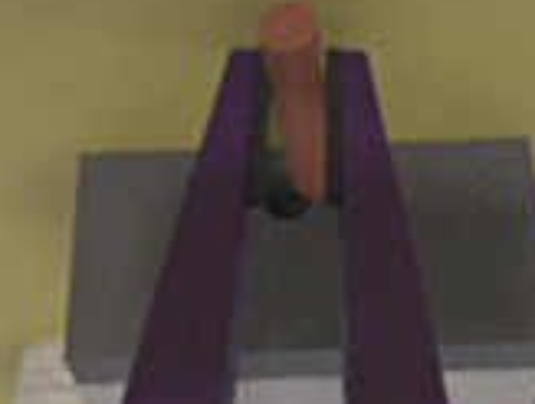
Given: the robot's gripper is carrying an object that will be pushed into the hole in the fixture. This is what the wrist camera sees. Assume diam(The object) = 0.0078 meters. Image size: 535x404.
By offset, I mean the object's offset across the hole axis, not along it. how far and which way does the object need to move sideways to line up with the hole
4.7 mm left
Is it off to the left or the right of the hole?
right
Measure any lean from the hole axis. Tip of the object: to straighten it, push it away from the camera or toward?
Toward
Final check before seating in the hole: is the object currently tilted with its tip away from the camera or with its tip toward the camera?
It is tilted with its tip 4° away from the camera.
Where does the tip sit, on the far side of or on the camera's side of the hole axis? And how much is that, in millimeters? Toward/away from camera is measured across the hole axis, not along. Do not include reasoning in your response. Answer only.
Far side, 3.4 mm
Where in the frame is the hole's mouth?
(286, 195)
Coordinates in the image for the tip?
(313, 175)
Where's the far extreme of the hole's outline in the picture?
(285, 171)
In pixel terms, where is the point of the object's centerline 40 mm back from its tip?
(293, 57)
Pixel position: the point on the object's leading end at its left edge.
(290, 176)
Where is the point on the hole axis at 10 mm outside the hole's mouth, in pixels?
(285, 167)
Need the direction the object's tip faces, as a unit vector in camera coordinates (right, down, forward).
[0.09, 0.49, 0.87]
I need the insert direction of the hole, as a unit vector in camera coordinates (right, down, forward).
[0.02, 0.54, 0.84]
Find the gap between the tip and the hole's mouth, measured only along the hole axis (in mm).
0.5 mm
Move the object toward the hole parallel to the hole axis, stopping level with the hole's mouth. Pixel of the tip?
(313, 177)
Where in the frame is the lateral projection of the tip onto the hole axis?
(285, 193)
